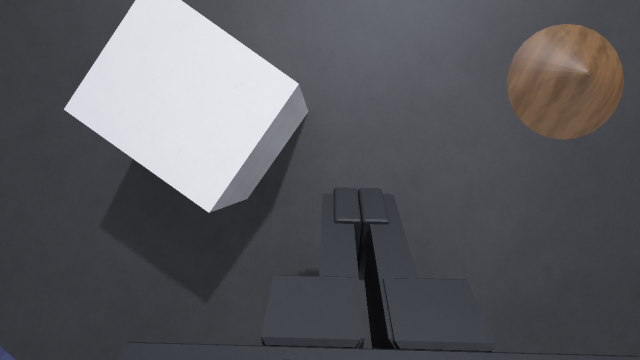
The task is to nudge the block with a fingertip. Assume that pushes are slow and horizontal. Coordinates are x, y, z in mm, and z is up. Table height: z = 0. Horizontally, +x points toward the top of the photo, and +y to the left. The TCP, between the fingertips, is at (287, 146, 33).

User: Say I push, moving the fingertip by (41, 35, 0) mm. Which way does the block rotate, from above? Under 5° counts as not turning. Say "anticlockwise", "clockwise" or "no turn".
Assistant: anticlockwise

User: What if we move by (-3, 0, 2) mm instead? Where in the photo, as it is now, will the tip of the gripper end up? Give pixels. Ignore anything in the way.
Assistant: (355, 228)
